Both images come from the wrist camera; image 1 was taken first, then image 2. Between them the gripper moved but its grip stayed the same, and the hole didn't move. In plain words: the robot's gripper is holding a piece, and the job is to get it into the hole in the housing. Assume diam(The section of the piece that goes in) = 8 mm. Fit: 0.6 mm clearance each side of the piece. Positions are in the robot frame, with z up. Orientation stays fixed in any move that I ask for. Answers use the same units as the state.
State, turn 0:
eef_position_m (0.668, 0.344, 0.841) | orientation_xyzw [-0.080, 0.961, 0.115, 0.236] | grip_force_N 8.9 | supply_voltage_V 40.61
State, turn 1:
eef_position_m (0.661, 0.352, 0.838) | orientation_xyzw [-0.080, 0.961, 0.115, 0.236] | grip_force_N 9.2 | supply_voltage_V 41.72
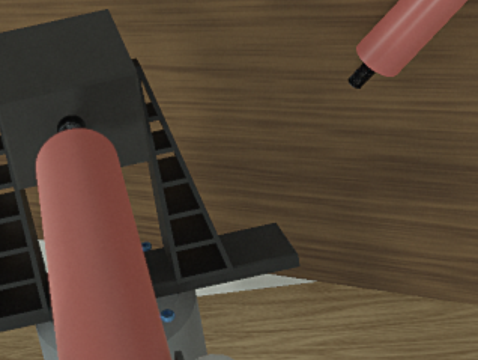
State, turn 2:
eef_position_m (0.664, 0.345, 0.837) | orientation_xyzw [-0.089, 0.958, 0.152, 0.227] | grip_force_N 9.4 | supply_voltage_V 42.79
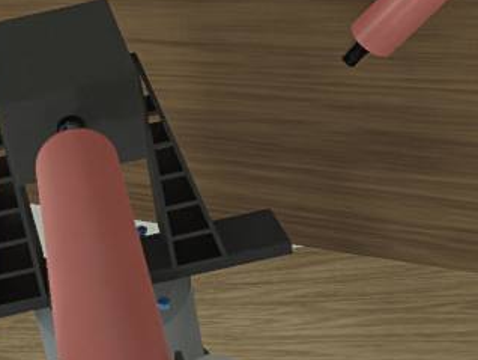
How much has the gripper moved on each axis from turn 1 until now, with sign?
(0.003, -0.007, -0.001)
